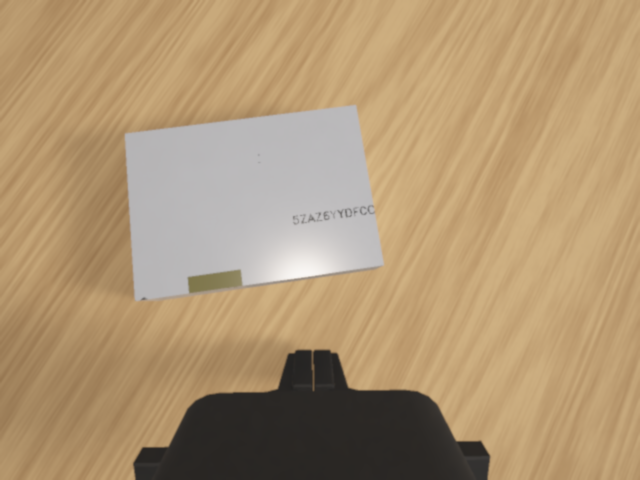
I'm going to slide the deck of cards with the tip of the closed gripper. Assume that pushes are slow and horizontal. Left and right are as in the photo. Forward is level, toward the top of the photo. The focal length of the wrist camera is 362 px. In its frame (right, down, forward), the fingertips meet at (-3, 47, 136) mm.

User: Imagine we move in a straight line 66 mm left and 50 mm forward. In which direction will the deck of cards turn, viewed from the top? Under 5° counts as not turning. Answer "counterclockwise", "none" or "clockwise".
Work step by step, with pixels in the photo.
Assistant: The push goes from (312, 366) to (145, 234).
In the photo, it goes mostly left.
The center of mass is at (255, 204).
The push's line passes below the center of mass.
Pushing left, below the center of mass, turns it clockwise.
Answer: clockwise

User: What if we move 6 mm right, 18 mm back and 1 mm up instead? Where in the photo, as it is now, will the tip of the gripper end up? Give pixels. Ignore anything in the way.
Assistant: (329, 417)
